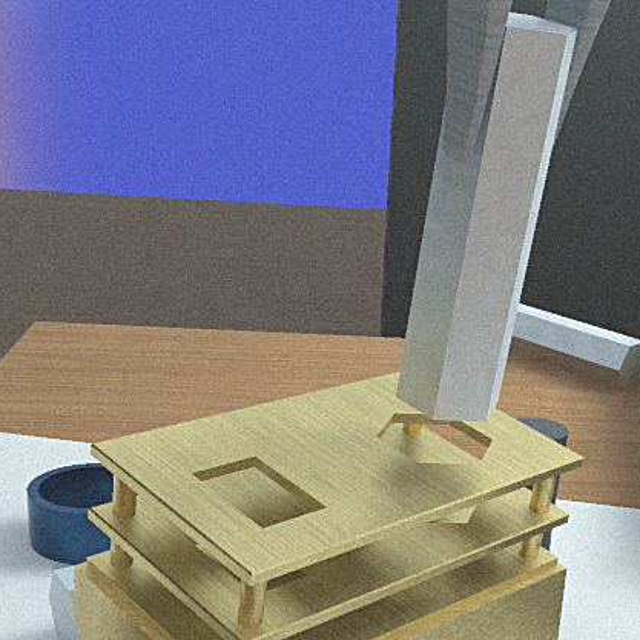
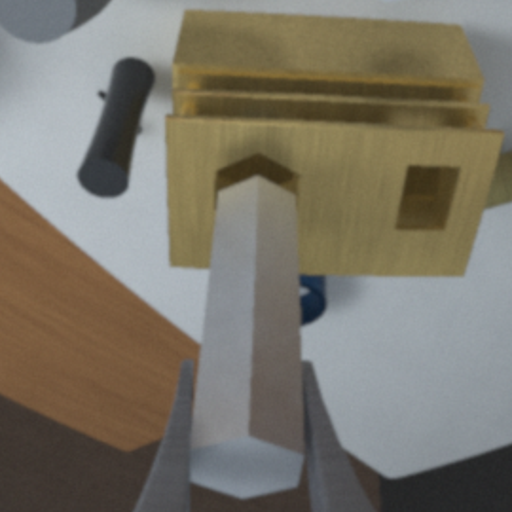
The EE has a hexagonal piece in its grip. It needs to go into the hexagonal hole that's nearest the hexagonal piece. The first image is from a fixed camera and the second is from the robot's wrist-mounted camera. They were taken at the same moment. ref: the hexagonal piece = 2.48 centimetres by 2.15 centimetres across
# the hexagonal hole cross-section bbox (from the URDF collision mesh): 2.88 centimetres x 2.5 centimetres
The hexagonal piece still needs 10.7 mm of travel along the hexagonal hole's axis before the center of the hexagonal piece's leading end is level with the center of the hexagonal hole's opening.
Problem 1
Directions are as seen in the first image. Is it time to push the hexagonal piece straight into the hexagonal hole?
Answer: Yes. It's lined up and straight, so push it straight in.
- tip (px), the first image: (447, 399)
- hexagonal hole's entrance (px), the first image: (435, 438)
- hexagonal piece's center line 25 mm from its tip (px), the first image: (466, 297)
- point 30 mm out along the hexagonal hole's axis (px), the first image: (457, 319)
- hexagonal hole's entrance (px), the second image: (256, 192)
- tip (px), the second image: (256, 211)
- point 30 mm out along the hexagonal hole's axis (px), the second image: (253, 260)
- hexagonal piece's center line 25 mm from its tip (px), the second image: (253, 270)
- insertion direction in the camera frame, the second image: [0.06, -0.48, 0.88]
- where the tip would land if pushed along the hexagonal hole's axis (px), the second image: (256, 188)
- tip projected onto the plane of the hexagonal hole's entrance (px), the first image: (439, 440)

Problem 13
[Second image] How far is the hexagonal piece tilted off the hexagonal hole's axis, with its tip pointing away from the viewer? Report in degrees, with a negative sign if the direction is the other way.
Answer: 0
